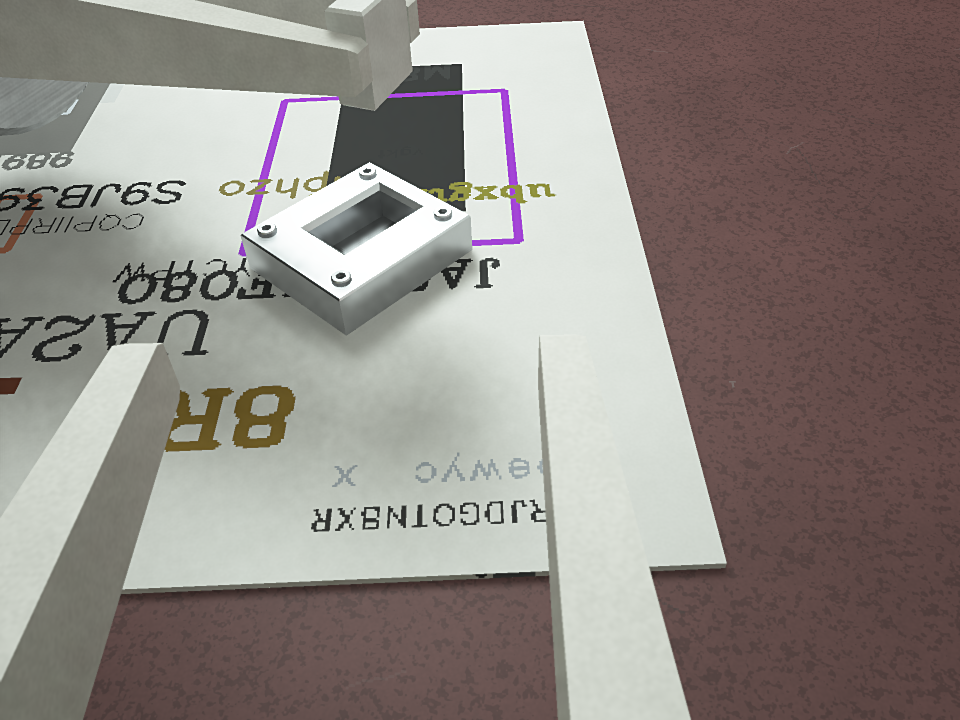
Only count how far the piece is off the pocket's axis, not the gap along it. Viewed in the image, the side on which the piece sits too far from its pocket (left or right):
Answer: Right
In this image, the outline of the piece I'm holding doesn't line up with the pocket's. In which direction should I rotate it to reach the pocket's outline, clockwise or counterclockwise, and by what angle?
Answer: Clockwise, 21°.
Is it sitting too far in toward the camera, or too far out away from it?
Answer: Too far in toward the camera
